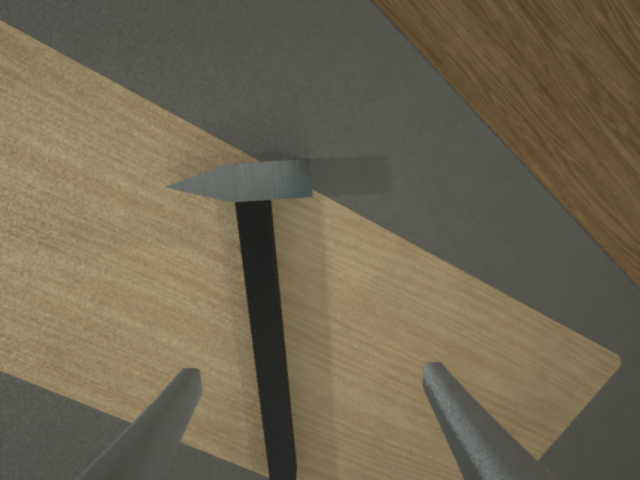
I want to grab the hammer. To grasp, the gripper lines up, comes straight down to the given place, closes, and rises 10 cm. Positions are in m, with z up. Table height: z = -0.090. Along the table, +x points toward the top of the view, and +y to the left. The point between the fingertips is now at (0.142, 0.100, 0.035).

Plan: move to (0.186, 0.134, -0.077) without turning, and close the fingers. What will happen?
It's held firmly, and lifts cleanly.
